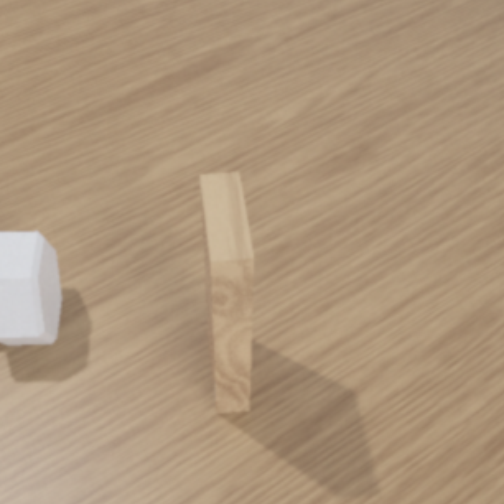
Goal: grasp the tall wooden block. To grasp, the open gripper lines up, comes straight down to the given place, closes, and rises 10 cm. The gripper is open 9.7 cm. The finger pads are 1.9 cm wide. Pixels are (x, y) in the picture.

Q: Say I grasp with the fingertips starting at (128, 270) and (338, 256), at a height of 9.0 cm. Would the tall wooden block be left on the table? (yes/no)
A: no
